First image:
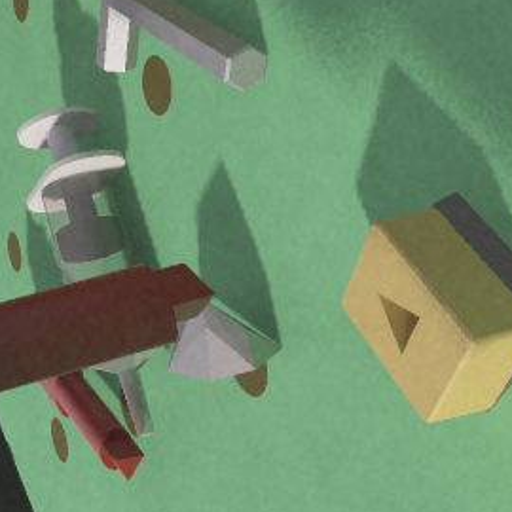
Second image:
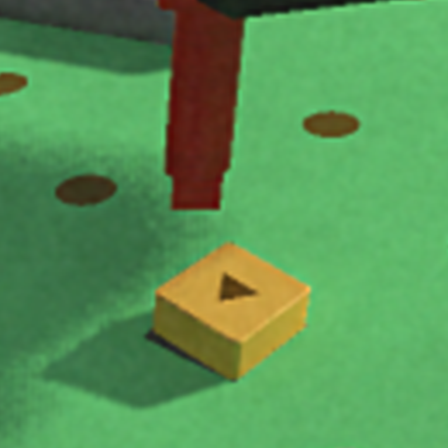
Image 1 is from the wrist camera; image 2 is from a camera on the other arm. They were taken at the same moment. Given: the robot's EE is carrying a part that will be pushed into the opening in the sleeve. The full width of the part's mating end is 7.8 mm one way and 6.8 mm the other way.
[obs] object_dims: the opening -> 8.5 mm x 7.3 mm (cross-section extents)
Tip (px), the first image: [199, 290]
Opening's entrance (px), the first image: [399, 321]
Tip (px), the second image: [194, 203]
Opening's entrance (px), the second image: [233, 289]
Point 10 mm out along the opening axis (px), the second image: [237, 243]
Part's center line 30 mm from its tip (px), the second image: [209, 27]
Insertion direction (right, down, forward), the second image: [-0.09, 0.82, 0.57]
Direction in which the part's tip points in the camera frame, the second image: [-0.10, 0.87, 0.49]
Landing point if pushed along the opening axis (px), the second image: [186, 314]
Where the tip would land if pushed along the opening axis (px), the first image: [356, 255]
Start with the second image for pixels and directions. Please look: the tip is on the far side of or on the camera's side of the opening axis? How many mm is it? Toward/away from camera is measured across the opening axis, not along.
Camera's side, 7.5 mm
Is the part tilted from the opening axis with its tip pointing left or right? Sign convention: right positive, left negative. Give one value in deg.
-0.7
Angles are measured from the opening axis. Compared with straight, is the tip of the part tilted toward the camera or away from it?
The tip is tilted 5.7° toward the camera.
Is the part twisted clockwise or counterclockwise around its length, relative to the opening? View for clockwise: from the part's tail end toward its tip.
Clockwise
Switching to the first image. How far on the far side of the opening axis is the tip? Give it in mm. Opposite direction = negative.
4.3
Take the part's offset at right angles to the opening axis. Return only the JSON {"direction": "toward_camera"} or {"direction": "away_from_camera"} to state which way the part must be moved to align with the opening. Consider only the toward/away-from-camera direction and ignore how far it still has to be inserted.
{"direction": "toward_camera"}
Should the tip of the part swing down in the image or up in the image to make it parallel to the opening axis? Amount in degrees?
Down, 2.7 degrees
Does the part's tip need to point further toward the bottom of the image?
Yes
